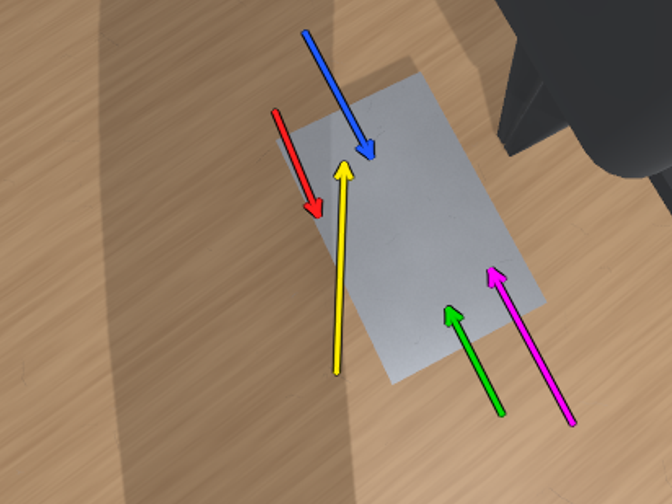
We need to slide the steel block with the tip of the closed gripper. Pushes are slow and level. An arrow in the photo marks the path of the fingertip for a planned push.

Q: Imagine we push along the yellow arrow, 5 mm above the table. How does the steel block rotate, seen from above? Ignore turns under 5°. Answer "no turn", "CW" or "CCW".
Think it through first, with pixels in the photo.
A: The push goes from (336, 372) to (344, 164).
In the photo, it goes mostly up.
The center of mass is at (407, 226).
The push's line passes left of the center of mass.
Pushing up, left of the center of mass, turns it clockwise.
Answer: CW
